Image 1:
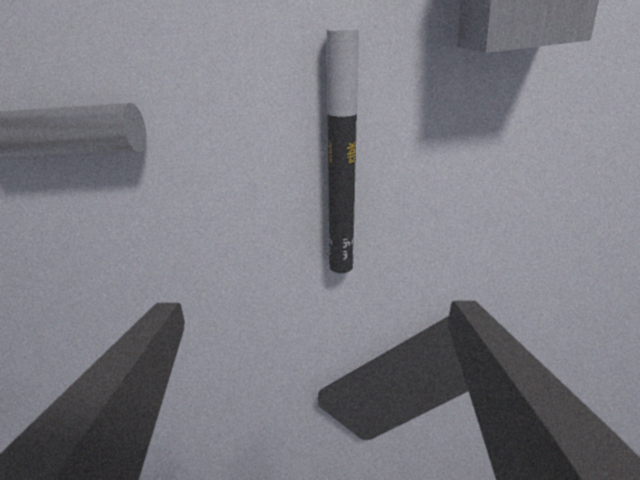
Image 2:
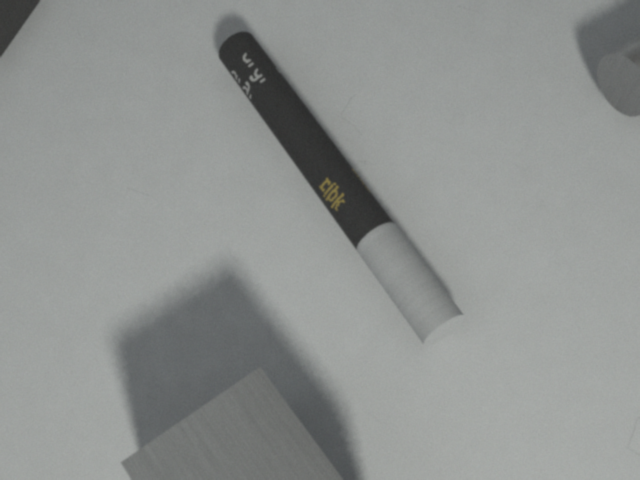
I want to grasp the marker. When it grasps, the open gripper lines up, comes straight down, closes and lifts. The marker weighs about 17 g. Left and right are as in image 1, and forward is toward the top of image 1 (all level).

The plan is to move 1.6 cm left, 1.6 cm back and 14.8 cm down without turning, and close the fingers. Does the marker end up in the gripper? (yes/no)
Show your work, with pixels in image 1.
Open fingertips: (235, 166) and (342, 166)
Their height above the table: 0.8 cm
Way in: a finger hits the marker at (342, 175).
Answer: no

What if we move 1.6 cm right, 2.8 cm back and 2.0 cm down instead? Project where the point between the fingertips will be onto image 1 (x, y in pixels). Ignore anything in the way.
(368, 340)

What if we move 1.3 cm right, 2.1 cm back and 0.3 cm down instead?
(365, 366)
